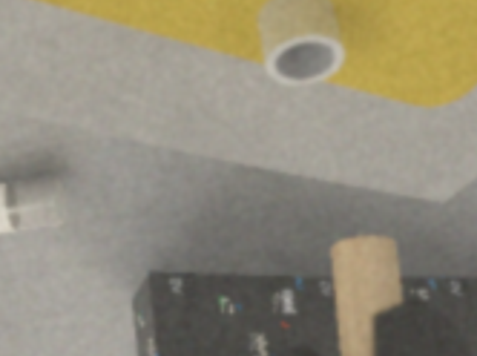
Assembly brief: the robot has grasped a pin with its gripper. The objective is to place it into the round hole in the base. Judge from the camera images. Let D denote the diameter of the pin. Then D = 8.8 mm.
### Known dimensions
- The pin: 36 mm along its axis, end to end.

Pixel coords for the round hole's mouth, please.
(305, 61)

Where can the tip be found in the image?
(363, 245)

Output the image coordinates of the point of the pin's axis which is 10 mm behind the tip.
(370, 315)

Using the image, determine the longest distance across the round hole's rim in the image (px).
62 px

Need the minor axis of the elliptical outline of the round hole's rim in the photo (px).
37 px

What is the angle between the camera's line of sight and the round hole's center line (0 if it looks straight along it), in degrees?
54°

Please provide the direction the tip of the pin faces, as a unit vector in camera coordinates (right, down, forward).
[-0.10, -0.86, 0.49]

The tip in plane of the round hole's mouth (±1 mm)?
No

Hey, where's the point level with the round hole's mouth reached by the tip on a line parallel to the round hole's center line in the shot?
(324, 74)

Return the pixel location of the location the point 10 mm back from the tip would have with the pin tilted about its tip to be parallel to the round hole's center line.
(378, 311)

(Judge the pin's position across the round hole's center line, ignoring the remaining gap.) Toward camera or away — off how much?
4.5 mm away from the camera.

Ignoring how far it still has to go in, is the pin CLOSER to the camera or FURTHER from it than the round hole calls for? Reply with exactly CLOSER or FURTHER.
FURTHER

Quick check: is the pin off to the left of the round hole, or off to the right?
It's off to the right.

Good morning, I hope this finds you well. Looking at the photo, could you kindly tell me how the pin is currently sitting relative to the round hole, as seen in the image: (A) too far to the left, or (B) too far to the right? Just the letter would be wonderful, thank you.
B

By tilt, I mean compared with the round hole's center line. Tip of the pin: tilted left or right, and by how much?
Right by 7°

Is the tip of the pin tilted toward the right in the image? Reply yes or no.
yes

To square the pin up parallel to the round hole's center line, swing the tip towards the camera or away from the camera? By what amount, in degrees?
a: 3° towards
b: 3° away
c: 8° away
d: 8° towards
c

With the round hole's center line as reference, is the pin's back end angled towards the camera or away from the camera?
Away

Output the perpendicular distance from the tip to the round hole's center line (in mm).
5.1 mm
